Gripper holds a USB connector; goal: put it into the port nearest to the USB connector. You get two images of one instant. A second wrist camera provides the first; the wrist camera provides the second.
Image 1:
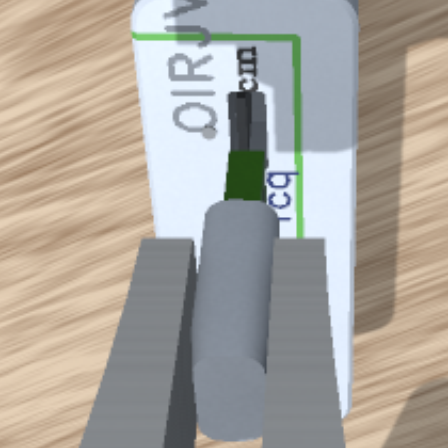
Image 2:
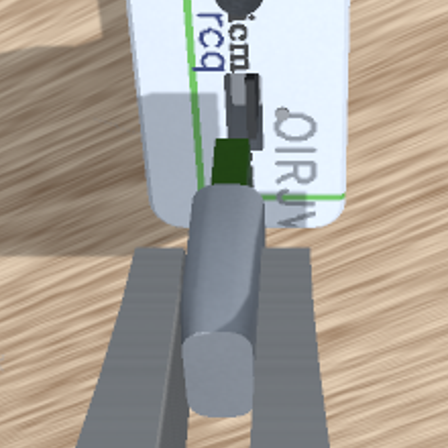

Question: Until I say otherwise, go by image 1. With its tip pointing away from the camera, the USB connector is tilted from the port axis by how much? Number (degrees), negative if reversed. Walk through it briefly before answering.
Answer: If it were straight, the USB connector would be seen about 37° from end-on
It's seen about 37° from end-on
Its back end leans 37 - 37 = 0°
So: 0

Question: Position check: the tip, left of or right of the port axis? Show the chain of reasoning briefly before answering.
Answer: Tip at (248, 187), port at (248, 131)
Gap along the axis ≈ 13.7 mm
Pushed straight in, it lands at (253, 126)
Its miss has a component of 4.7 px right
Scale that way ≈ 7.38 px/mm
Offset = 4.7 / 7.38 = 0.6 mm
So: Right

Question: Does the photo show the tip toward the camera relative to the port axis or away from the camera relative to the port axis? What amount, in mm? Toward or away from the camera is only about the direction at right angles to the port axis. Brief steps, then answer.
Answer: Image 1: tip at (248, 187), port at (248, 131)
Image 2: tip at (234, 175), port at (244, 113)
Let g be the gap along the axis, d the offset away from image 1's camera, and s the offset to the right in image 1
s ≈ 0.6 mm
In image 1 it looks 7.0 mm out along the axis: 0.56 g + 0.83 d = 7.0
In image 2 it looks 8.2 mm out along the axis: 0.54 g - 0.84 d = 8.2
Solving: g = 13.8 mm, d = -0.9 mm
So: Toward, 0.9 mm

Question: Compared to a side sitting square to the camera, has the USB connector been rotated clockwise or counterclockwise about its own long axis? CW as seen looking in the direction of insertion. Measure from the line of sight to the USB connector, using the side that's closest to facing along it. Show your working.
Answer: Across its tip, its midline runs from (231, 187) to (266, 187)
Square to the camera, that would run from (231, 186) to (266, 189)
So it's rolled about 6° counterclockwise
So: Counterclockwise

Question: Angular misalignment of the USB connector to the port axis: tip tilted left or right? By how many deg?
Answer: 0°
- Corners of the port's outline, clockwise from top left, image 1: (227, 91), (265, 92), (268, 169), (231, 169)
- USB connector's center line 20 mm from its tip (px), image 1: (240, 290)
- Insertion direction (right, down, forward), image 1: [0.00, -0.70, 0.72]
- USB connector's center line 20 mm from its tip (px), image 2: (227, 272)
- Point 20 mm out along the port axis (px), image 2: (237, 199)
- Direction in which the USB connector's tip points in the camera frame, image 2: [-0.01, -0.70, 0.72]
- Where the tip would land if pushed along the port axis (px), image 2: (239, 118)
